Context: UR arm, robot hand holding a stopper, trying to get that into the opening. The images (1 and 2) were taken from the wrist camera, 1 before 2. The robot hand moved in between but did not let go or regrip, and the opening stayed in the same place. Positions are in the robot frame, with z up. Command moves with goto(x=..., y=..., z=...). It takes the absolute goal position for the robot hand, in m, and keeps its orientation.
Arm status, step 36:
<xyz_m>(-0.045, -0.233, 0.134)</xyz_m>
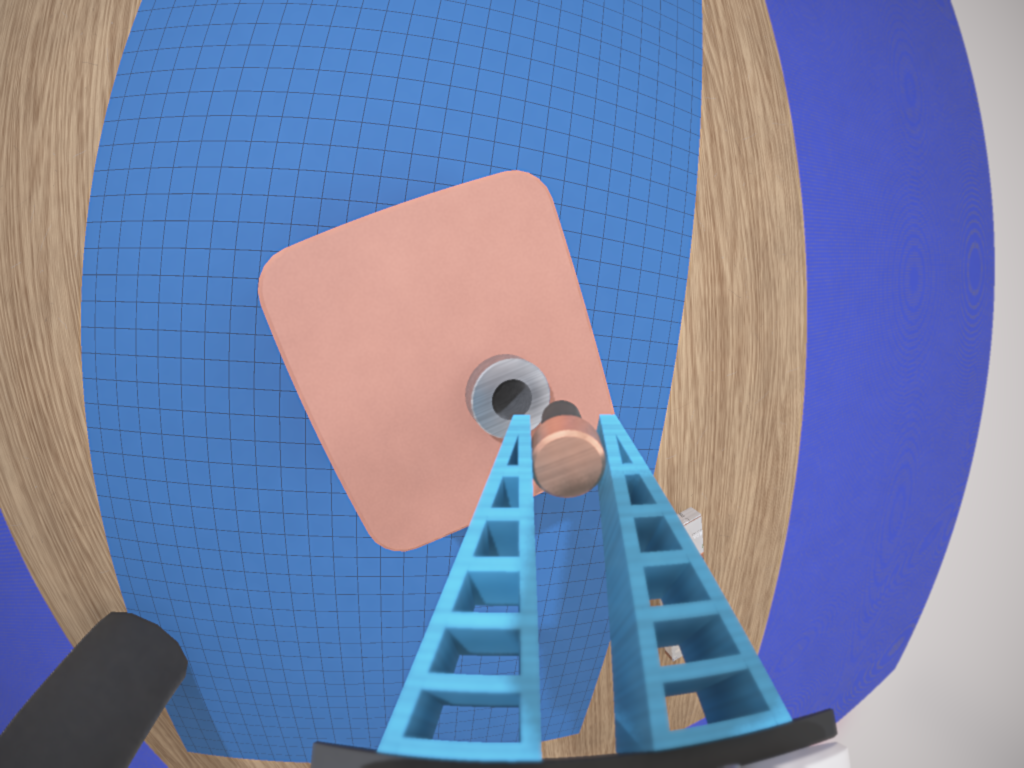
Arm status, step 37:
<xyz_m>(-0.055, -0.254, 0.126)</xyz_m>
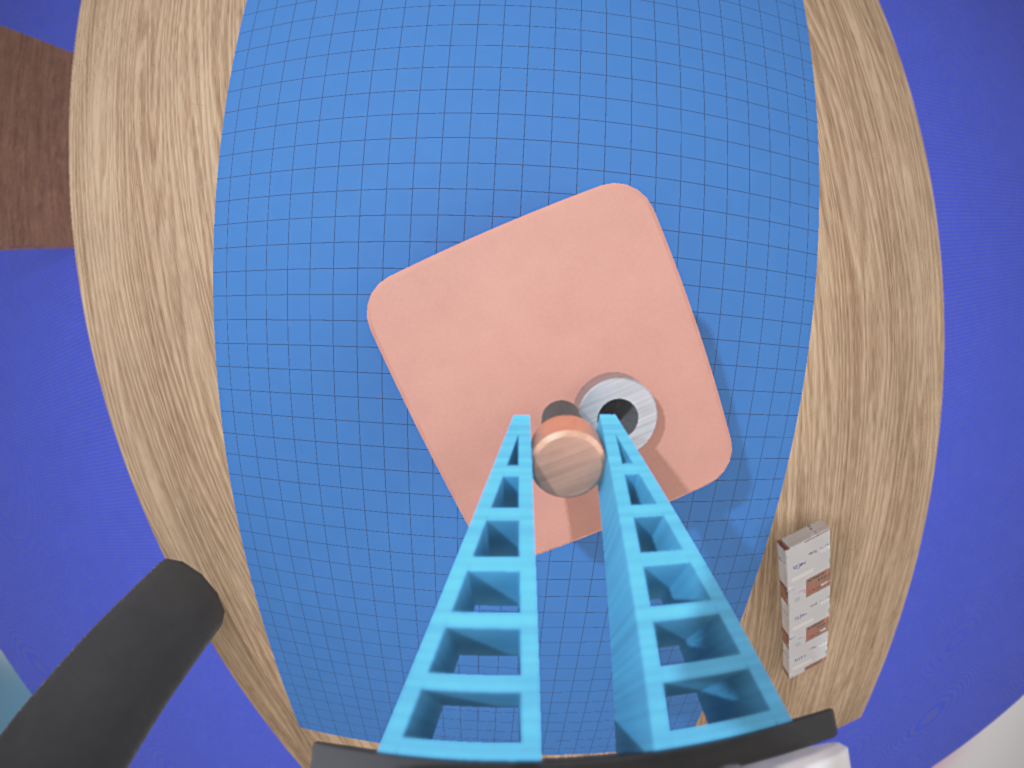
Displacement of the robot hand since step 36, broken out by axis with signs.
(-0.010, -0.021, -0.008)
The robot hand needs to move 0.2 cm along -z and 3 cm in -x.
goto(x=-0.085, y=-0.254, z=0.124)
